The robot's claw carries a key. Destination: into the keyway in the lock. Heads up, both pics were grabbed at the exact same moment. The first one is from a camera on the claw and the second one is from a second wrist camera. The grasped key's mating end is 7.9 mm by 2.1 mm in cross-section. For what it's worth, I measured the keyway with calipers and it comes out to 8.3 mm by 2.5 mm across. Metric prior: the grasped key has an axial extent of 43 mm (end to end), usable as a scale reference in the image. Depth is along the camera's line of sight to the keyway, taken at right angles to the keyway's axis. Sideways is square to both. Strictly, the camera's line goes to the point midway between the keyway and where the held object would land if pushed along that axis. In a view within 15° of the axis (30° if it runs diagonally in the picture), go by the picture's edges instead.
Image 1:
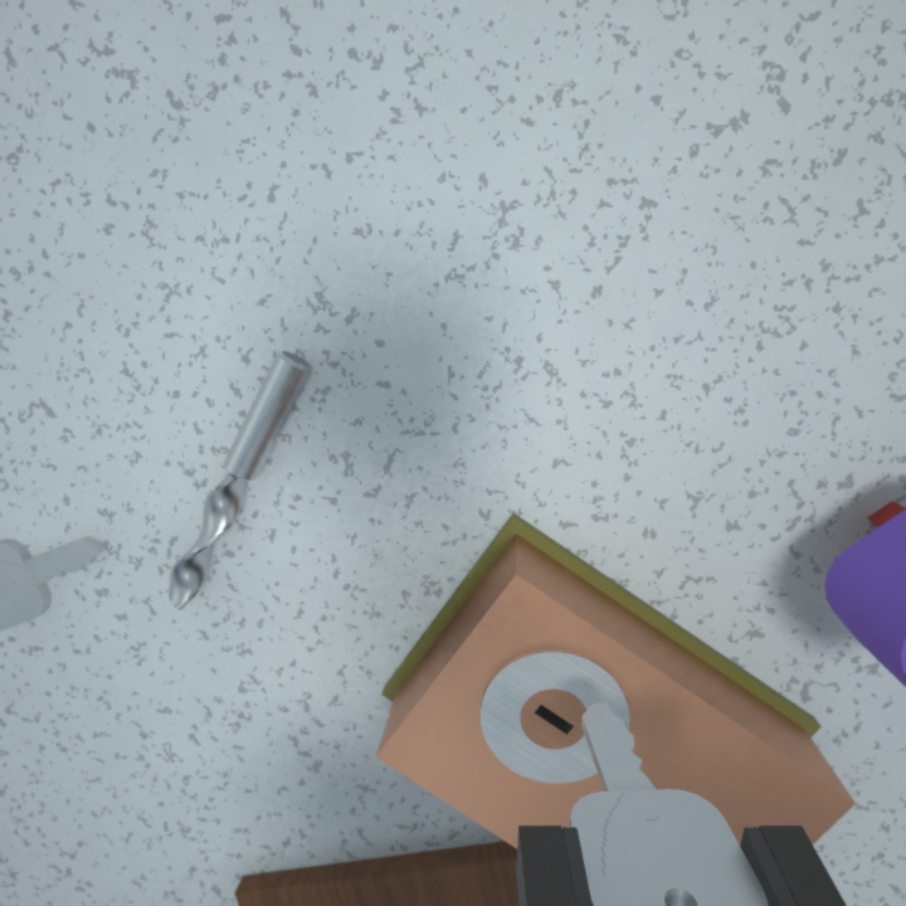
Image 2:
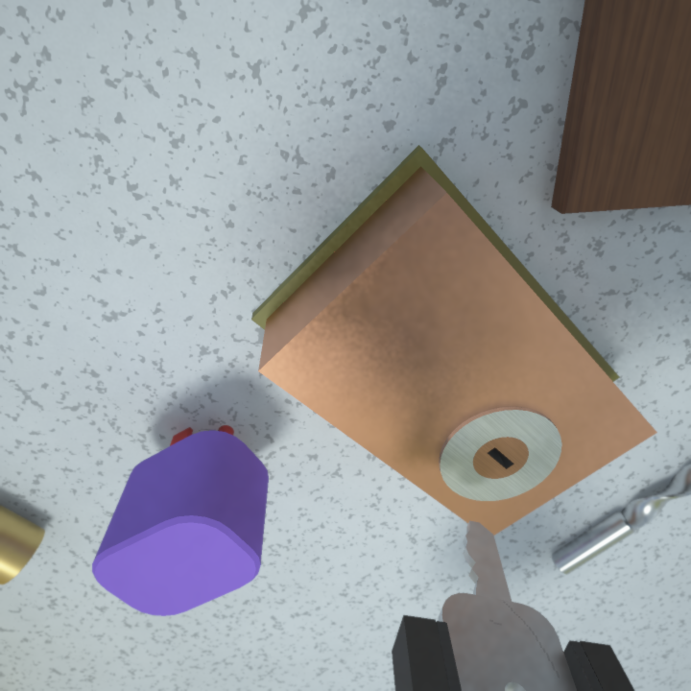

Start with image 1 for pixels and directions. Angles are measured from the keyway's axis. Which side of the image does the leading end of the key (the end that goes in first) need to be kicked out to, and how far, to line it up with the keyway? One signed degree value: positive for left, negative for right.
-7°

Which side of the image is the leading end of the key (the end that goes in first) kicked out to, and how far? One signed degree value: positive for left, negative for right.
7°

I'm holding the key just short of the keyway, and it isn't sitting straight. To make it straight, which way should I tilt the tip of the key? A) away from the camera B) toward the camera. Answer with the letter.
A

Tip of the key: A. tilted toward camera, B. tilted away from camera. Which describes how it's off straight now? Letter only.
A

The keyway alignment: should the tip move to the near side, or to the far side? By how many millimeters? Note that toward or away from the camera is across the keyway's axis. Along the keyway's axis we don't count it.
9.6 mm to the far side

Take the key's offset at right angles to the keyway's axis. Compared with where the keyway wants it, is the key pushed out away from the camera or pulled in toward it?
Pulled in

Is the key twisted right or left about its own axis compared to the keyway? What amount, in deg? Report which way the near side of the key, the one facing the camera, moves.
34° left
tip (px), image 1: [599, 708]
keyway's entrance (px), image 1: [554, 719]
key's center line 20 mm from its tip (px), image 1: [633, 795]
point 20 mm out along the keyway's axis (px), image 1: [560, 790]
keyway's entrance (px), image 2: [500, 458]
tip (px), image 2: [473, 524]
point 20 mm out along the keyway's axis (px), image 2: [532, 525]
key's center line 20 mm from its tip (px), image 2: [490, 600]
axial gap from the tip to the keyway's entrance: 11.7 mm
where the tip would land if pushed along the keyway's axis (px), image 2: [459, 487]
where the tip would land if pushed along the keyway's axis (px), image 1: [592, 673]

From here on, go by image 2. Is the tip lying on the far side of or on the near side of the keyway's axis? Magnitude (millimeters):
4.9 mm to the far side
